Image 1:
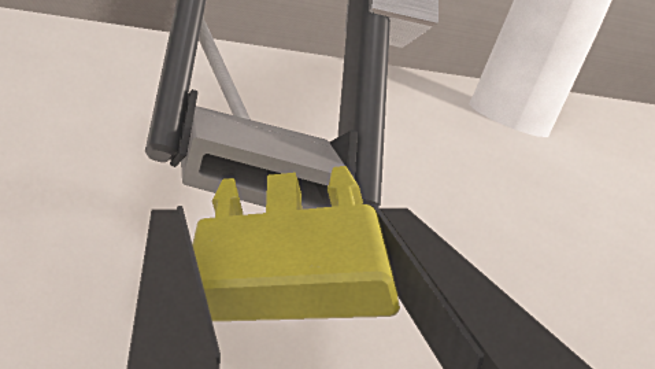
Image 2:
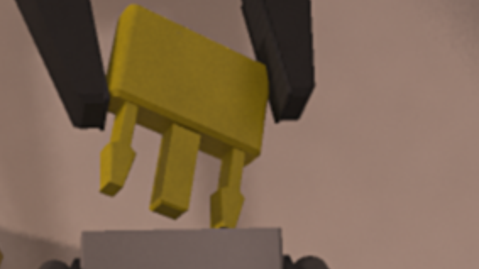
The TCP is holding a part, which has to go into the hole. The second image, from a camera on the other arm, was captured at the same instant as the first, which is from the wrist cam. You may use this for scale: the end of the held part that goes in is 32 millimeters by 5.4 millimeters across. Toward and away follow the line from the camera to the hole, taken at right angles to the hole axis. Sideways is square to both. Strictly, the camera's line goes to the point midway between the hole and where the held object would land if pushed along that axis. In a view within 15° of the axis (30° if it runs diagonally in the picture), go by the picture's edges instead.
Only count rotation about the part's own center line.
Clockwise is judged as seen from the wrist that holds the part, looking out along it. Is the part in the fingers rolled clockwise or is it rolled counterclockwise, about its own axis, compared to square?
Counterclockwise
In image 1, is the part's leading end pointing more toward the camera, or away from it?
Away
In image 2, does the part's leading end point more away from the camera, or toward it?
Toward
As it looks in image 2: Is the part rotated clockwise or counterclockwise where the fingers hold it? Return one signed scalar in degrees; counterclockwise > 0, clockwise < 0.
-16
